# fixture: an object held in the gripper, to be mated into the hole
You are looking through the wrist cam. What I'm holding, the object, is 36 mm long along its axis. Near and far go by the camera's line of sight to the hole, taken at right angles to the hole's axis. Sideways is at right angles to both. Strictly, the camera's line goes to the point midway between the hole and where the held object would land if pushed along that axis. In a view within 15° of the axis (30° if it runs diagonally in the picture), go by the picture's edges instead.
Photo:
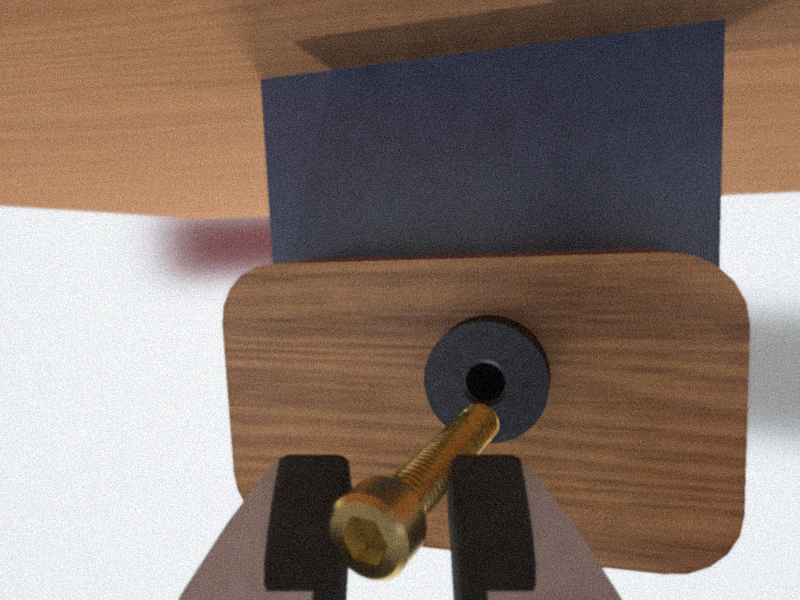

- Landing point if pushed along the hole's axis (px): [489, 403]
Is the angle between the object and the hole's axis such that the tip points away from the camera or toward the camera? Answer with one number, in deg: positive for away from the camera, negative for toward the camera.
-6
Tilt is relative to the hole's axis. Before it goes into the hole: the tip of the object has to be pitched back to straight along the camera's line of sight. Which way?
Away from the lens
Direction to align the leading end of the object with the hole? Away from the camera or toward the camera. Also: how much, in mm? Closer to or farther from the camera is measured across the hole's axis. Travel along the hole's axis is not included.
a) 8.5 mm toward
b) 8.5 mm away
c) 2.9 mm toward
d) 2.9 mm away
c
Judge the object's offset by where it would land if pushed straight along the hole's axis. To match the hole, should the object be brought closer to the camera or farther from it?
Closer
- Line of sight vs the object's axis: 28 deg
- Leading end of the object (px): [481, 421]
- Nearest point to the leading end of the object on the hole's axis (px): [476, 399]
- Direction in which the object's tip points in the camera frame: [0.45, -0.14, 0.88]
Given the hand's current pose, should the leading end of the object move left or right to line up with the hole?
Left
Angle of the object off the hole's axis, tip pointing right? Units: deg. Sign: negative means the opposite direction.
+10
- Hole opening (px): [484, 383]
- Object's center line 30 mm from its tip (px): [390, 514]
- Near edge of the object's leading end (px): [488, 405]
